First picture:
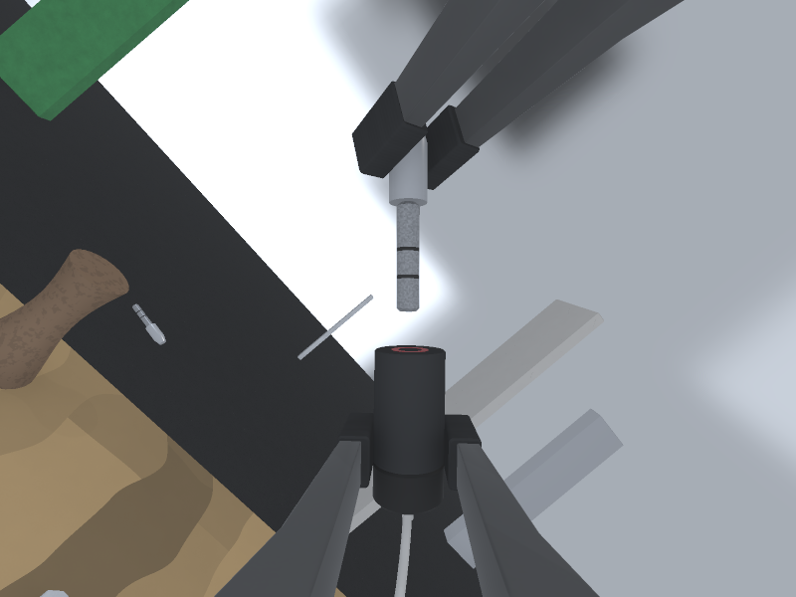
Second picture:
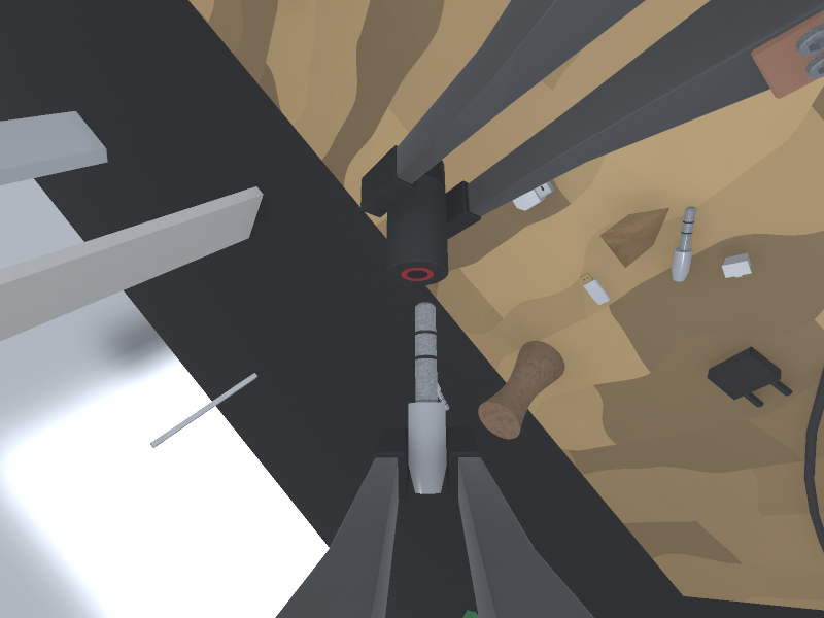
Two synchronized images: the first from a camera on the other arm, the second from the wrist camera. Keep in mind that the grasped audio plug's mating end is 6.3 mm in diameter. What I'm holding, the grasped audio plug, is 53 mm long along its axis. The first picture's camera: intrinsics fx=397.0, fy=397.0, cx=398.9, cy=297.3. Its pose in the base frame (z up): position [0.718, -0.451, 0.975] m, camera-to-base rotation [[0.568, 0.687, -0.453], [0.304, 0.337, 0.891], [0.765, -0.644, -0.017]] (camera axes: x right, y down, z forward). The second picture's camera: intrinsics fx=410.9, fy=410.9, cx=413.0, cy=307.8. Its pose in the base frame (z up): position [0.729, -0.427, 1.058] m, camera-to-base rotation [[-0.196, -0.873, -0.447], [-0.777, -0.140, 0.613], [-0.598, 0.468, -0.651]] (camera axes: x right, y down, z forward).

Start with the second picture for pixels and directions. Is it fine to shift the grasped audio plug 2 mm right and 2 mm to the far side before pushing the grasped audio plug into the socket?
Not yet. That move goes the wrong way. Shift the grasped audio plug 2 mm left and 2 mm to the far side. Then push it straight in.
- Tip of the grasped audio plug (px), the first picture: [407, 311]
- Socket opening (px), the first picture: [410, 349]
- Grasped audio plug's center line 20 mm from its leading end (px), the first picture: [408, 239]
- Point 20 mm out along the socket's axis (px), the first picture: [411, 279]
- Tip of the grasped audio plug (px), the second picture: [425, 304]
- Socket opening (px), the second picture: [417, 274]
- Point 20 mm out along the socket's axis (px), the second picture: [417, 334]
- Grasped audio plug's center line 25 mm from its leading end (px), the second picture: [426, 386]
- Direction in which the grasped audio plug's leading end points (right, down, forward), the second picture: [-0.01, -0.95, 0.32]
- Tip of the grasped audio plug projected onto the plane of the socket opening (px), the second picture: [424, 272]
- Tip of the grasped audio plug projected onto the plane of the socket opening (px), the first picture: [407, 351]
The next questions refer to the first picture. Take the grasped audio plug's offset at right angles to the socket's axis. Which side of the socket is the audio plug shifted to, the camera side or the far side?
The camera side, 3 mm.
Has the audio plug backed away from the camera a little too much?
No
